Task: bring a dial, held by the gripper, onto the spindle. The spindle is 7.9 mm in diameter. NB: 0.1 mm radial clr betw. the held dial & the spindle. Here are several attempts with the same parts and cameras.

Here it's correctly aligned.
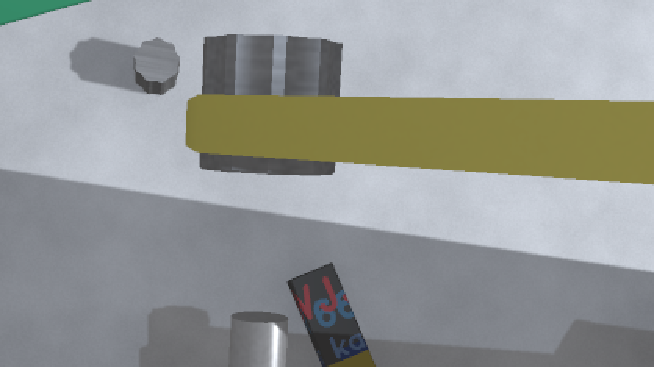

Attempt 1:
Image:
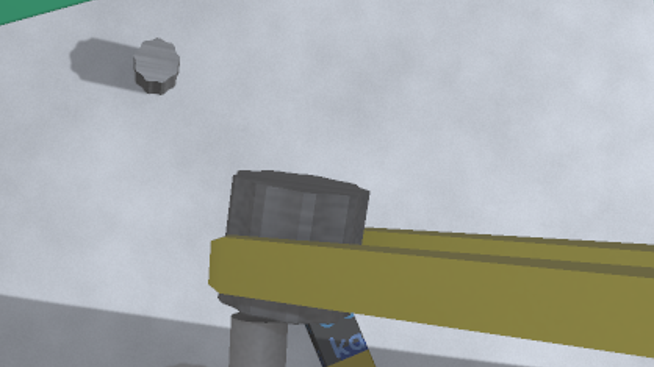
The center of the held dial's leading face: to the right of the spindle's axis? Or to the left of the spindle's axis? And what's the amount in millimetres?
Right, 3 mm

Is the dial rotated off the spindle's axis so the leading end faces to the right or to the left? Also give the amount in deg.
Left, 5°
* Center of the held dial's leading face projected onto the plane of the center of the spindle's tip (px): [282, 320]
